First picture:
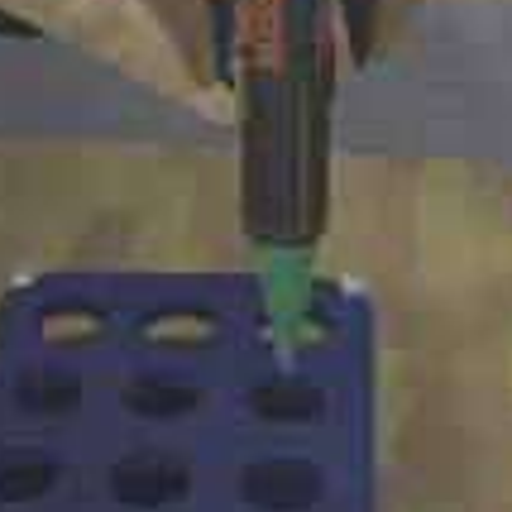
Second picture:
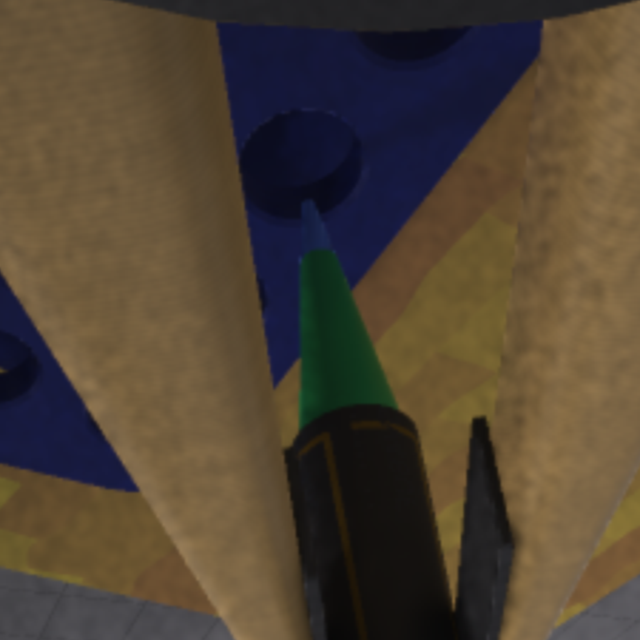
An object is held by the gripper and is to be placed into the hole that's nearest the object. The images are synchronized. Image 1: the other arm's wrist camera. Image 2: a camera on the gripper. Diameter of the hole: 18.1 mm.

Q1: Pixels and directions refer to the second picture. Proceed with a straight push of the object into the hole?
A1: Yes. It's lined up and straight, so push it straight in.
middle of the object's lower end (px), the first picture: (286, 374)
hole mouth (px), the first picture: (287, 394)
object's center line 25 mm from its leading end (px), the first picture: (286, 282)
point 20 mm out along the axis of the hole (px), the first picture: (287, 323)
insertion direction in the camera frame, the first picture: [0.01, 0.81, 0.59]
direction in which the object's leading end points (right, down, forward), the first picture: [0.01, 0.81, 0.59]
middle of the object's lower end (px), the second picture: (308, 204)
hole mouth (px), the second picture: (301, 171)
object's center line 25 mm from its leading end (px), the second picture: (336, 356)
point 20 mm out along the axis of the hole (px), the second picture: (325, 289)
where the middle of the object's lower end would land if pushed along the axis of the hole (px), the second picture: (301, 170)
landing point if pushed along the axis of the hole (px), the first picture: (286, 394)

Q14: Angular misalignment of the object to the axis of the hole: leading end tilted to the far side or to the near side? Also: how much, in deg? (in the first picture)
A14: 0 deg

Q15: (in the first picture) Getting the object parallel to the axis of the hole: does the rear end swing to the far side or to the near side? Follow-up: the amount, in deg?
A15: 0 deg
